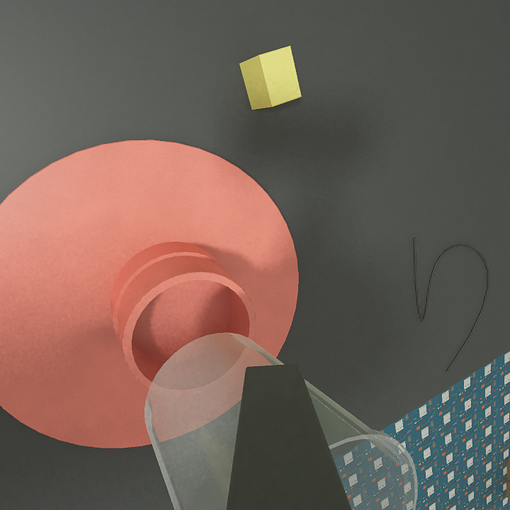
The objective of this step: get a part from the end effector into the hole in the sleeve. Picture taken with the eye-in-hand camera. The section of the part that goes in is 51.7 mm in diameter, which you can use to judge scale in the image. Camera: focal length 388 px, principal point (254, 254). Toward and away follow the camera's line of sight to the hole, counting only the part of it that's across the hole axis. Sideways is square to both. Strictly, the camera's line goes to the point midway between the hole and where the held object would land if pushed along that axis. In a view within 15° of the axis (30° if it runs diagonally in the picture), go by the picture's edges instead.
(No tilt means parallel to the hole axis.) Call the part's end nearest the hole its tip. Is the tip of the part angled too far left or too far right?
Too far left

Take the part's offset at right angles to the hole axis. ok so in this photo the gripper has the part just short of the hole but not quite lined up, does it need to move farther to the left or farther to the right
farther to the right
